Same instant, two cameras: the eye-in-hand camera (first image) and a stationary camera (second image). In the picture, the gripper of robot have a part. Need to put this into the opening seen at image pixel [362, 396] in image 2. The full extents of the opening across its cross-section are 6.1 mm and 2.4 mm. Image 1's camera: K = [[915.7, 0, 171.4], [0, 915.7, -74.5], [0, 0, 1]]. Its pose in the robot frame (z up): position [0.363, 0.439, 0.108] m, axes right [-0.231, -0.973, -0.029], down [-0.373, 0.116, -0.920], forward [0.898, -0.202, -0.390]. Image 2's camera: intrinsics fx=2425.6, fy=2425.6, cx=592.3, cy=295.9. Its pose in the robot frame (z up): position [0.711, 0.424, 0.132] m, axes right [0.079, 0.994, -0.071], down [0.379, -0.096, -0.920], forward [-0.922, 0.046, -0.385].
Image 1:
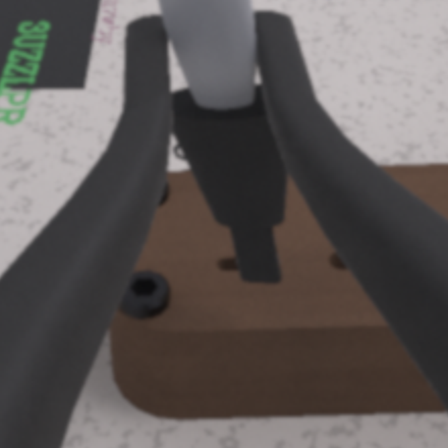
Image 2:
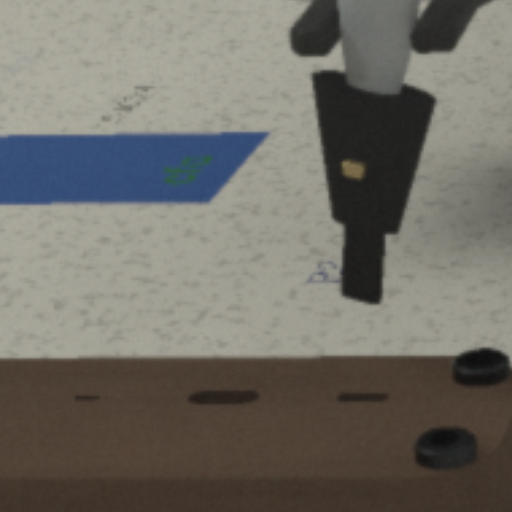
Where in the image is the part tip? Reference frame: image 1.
(261, 278)
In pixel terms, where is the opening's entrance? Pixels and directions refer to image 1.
(238, 263)
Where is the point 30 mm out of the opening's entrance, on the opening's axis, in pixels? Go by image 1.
(238, 76)
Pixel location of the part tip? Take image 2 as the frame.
(360, 298)
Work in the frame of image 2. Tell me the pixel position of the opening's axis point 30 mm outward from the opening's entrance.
(333, 150)
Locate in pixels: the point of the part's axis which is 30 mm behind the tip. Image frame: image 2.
(375, 57)
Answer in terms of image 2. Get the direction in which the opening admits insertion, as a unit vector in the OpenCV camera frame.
[0.07, 0.92, 0.38]
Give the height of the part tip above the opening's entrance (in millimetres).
7.7 mm
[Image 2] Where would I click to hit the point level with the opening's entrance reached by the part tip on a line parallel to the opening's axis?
(367, 358)
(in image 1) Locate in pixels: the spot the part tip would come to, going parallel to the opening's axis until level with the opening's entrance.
(260, 325)
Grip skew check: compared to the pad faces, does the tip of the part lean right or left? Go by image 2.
left
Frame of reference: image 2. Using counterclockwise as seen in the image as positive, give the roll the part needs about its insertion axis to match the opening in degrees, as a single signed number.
16
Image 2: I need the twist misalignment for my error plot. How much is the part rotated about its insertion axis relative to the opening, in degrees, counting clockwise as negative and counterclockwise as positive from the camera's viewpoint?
-16°
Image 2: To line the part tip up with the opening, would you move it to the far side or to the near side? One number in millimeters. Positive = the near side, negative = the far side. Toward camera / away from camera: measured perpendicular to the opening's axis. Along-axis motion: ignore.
10.9
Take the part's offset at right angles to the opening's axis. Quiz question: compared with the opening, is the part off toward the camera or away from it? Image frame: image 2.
Away from it
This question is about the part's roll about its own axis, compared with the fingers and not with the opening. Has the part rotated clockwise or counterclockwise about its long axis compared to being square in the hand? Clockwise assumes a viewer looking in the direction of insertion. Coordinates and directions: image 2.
clockwise
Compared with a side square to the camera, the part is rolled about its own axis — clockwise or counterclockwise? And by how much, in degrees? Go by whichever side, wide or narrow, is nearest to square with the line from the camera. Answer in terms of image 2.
Unclear from this view: probably between 48 degrees clockwise and 20 degrees clockwise. I'd look again from closer, or from another side.
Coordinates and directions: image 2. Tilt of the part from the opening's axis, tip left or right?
left
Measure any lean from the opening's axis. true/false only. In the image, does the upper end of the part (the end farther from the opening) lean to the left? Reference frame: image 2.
false
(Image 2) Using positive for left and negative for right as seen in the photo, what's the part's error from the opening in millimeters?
-1.1 mm
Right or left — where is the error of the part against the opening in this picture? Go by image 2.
Right
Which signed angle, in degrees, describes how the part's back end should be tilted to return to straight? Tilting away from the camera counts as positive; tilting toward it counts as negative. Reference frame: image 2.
+3°
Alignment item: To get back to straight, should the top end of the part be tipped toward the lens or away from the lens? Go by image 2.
The top end should be tipped 3° away from the lens.
